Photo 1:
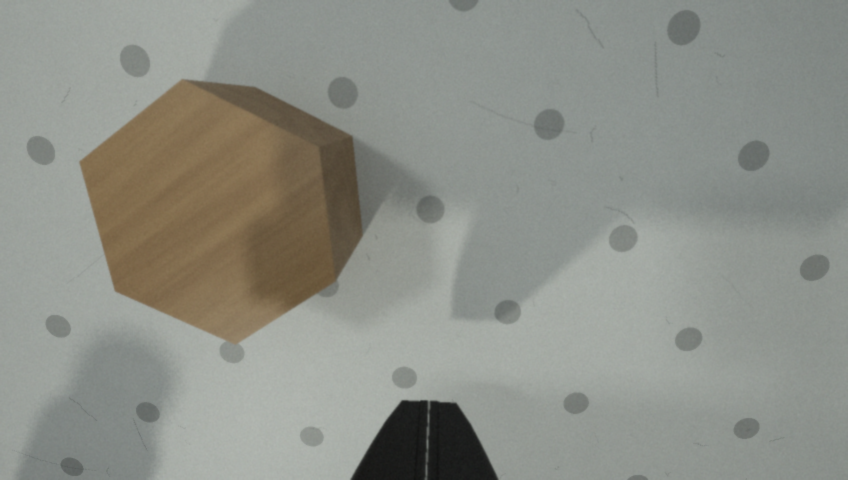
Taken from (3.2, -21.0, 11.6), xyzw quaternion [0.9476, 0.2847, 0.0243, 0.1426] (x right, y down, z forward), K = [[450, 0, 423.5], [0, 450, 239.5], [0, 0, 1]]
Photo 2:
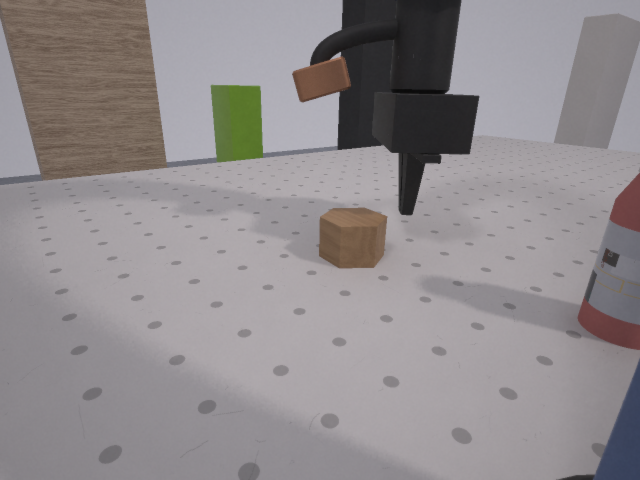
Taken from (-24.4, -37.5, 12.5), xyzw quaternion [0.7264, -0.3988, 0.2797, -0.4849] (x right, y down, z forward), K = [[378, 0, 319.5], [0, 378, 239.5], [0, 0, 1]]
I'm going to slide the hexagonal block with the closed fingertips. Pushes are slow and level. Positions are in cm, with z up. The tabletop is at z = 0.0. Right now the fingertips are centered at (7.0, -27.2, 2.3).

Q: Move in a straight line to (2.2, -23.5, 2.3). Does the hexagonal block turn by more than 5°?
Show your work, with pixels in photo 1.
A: The push goes from (428, 415) to (333, 179).
In photo 1, it goes mostly up.
The center of mass is at (246, 205). Projected to the push's height, it's at (234, 211).
The push's line passes right of the center of mass.
Pushing up, right of the center of mass, turns it counterclockwise.
Answer: Yes.

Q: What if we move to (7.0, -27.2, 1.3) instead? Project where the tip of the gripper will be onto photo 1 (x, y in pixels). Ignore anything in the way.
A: (429, 392)

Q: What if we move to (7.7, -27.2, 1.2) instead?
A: (451, 403)
